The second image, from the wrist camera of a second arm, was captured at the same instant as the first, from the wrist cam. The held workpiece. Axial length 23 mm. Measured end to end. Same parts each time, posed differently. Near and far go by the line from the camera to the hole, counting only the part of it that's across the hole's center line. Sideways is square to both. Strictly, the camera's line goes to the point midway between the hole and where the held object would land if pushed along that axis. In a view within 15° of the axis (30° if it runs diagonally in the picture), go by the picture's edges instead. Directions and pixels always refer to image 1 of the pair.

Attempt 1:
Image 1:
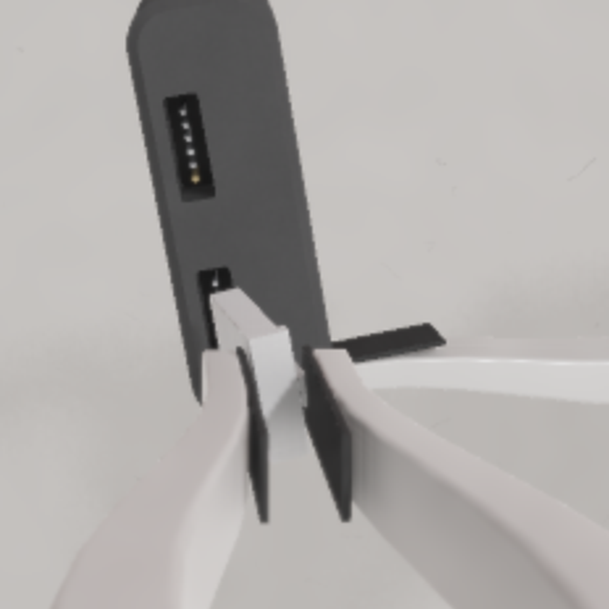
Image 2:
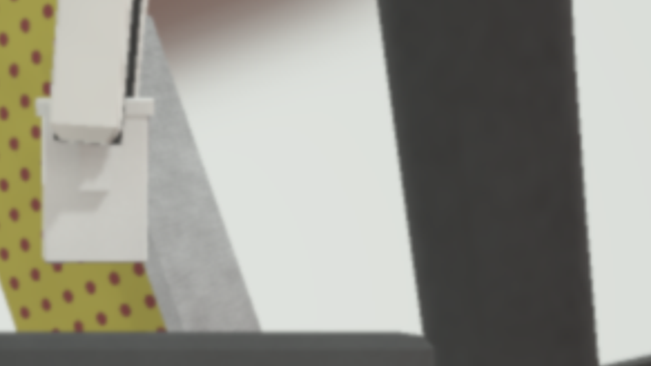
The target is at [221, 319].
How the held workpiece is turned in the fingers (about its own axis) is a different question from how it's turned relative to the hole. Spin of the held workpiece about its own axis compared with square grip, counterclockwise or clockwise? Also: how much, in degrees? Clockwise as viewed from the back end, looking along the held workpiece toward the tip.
10 degrees counterclockwise
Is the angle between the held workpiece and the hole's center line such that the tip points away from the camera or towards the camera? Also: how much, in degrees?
1 degree away
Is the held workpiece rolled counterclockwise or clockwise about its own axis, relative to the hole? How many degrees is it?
0 degrees
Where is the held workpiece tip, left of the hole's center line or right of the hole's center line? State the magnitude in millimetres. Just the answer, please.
2 mm right
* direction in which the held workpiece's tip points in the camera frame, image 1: [-0.16, -0.18, 0.97]
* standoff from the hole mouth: 11 mm

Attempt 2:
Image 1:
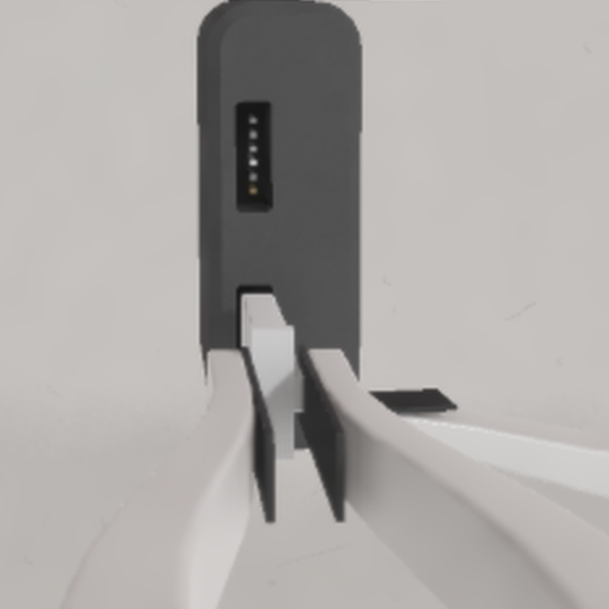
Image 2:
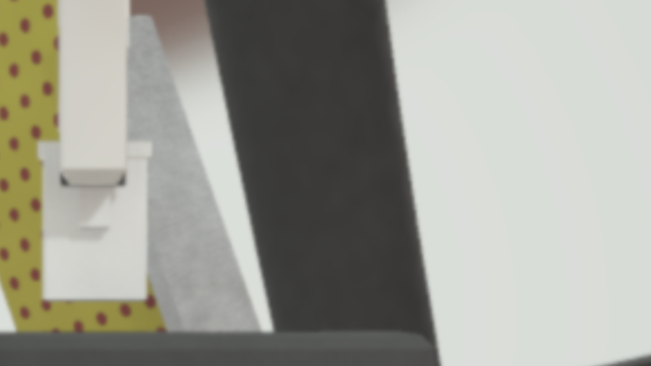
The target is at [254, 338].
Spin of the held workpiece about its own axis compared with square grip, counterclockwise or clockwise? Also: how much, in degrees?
0 degrees
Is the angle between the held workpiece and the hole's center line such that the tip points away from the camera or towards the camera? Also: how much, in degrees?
0 degrees
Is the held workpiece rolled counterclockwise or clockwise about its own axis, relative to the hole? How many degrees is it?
0 degrees
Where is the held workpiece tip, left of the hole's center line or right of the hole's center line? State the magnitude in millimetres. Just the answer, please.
0 mm
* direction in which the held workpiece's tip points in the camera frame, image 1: [0.02, -0.13, 0.99]
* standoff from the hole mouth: 5 mm

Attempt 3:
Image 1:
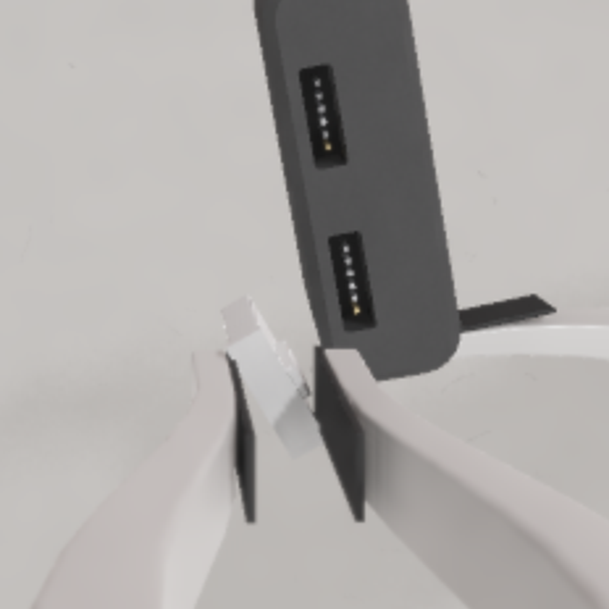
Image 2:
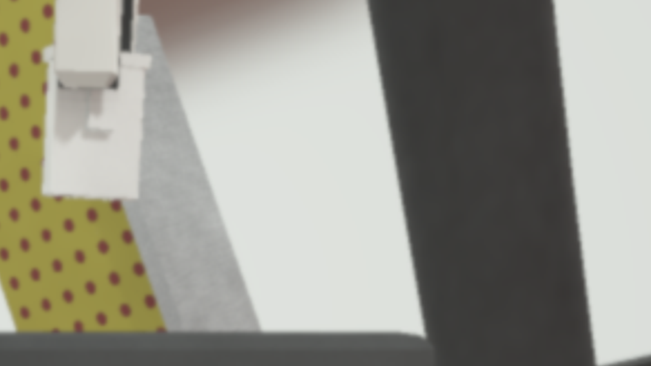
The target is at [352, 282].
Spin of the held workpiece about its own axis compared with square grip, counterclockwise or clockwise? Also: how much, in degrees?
30 degrees counterclockwise
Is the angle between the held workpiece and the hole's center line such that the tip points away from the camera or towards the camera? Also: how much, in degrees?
3 degrees away
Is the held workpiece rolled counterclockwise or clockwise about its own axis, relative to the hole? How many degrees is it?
20 degrees counterclockwise
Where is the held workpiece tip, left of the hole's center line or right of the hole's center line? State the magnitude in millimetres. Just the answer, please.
15 mm left
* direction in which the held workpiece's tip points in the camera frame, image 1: [0.02, -0.13, 0.99]
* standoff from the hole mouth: 21 mm

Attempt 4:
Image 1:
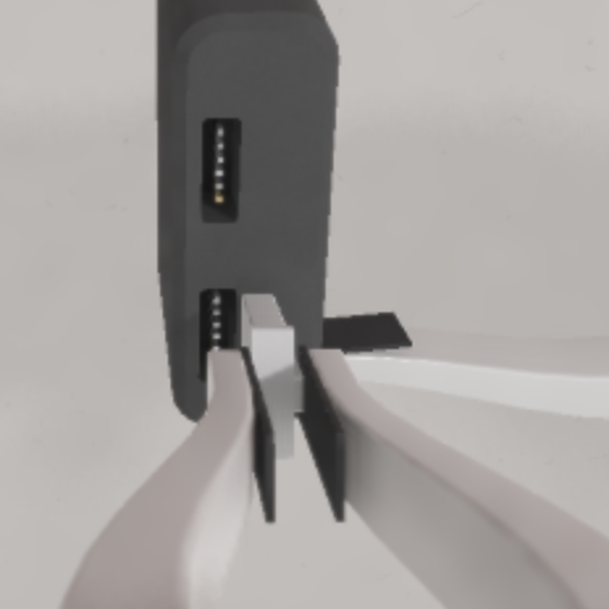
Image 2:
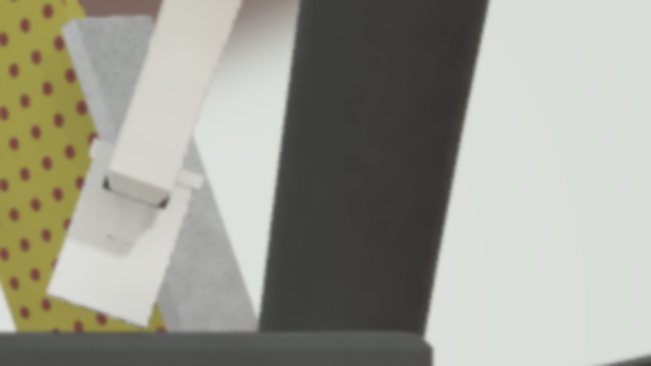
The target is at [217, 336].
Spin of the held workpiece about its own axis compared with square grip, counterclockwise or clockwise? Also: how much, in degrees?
0 degrees
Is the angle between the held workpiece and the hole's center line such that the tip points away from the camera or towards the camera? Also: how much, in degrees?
19 degrees away
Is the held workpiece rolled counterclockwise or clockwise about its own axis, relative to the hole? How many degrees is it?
0 degrees
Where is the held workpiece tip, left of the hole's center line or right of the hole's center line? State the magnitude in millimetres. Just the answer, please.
5 mm right
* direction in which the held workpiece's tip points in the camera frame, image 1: [0.02, -0.13, 0.99]
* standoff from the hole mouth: 3 mm

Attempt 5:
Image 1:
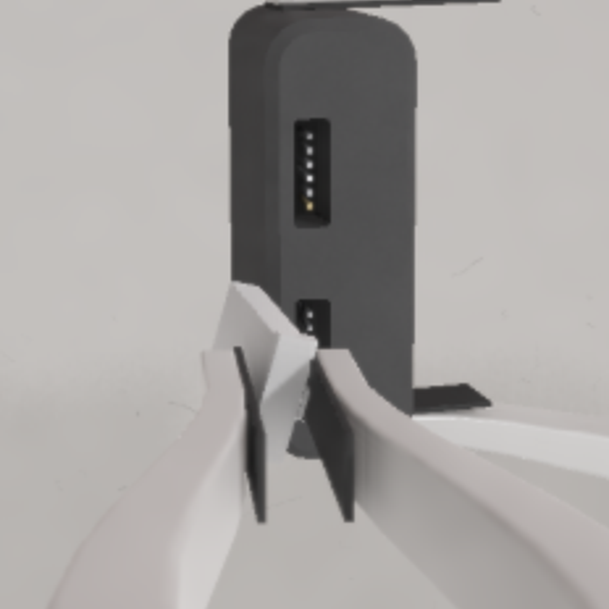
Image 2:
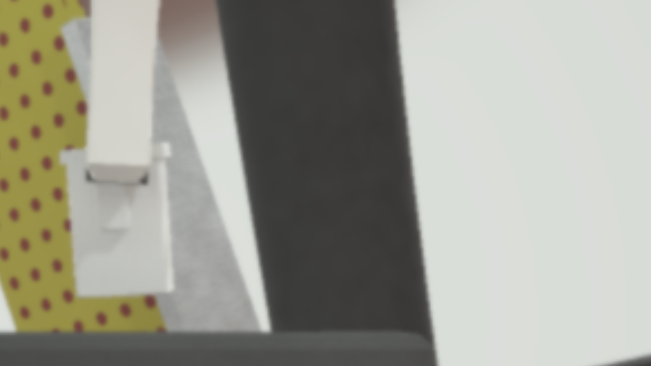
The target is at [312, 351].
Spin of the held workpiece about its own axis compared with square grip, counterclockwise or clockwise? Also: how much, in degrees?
16 degrees clockwise
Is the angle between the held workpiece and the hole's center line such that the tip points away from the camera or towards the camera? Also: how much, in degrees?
7 degrees towards
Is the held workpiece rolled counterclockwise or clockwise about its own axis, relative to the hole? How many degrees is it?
15 degrees clockwise
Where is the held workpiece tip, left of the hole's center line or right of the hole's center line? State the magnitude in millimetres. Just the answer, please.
9 mm left
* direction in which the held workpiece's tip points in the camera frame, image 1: [-0.19, -0.25, 0.95]
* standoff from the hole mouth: 6 mm

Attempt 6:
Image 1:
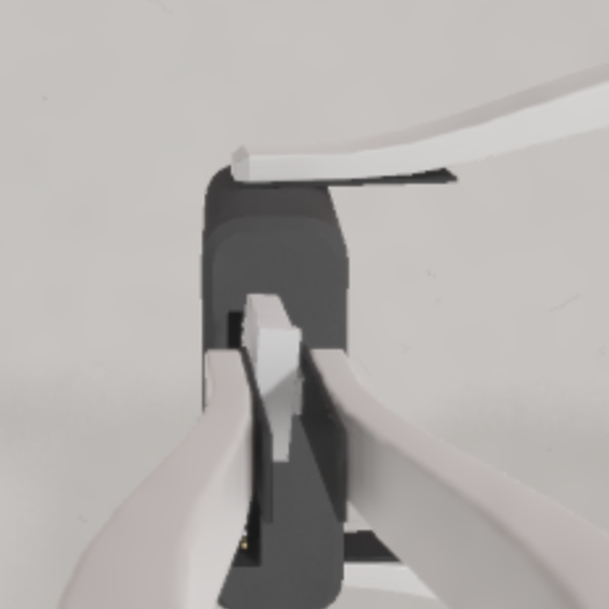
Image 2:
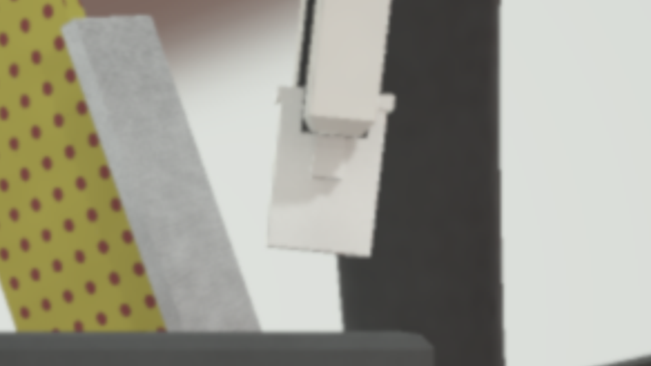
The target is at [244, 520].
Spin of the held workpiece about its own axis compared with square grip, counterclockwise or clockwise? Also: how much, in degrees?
6 degrees clockwise
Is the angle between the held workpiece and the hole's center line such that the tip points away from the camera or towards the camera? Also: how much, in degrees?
5 degrees away
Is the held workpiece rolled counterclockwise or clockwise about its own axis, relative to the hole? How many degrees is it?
6 degrees clockwise
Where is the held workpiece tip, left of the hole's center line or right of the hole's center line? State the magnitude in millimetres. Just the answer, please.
3 mm right
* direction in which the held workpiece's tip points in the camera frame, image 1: [0.02, -0.13, 0.99]
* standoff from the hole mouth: 12 mm
